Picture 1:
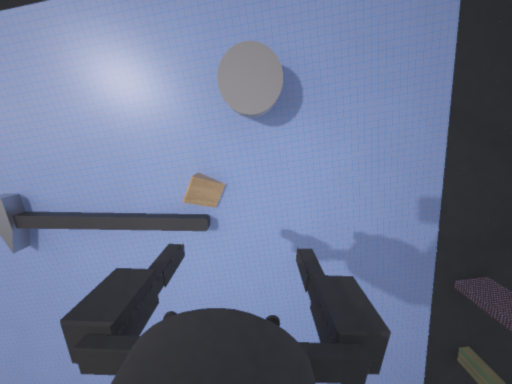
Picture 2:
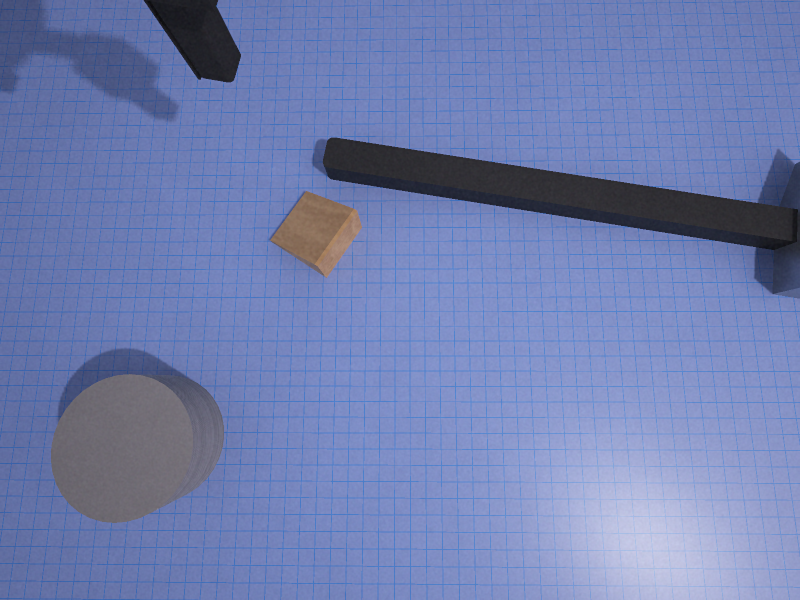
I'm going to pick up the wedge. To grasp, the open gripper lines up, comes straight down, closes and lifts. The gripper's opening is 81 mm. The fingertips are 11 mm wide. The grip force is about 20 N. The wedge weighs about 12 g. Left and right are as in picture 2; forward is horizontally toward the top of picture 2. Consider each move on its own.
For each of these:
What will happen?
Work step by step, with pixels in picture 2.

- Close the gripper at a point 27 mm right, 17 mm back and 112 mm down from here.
Open fingertips: (198, 207) and (342, 234)
Their height above the table: 11 mm
Way in: a finger hits the wedge at (337, 232).
Answer: A finger hits the wedge on the way in.

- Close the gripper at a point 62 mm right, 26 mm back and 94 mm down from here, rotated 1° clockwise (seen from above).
Open fingertips: (249, 209) and (407, 240)
Their height above the table: 30 mm
Way in: clear.
Between the pads: nothing. They close 4 mm short of it.
Answer: The fingers miss it, and close on air.
